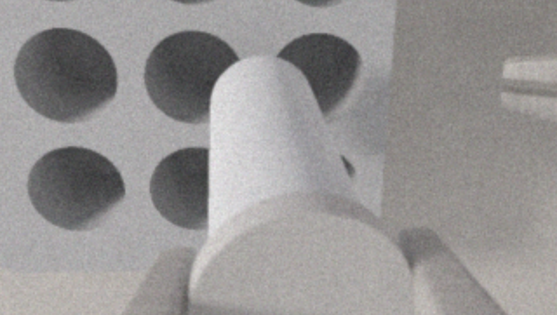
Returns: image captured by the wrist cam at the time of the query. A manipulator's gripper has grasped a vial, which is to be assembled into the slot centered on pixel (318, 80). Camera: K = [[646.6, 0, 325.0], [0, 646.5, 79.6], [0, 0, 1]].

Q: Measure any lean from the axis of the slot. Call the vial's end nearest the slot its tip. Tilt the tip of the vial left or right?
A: Right

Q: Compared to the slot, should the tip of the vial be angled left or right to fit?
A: Right.

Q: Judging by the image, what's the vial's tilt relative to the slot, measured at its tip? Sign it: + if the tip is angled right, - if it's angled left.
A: -5°

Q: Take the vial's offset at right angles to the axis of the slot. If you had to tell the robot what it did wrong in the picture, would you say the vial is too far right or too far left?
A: I'd say it's too far left.
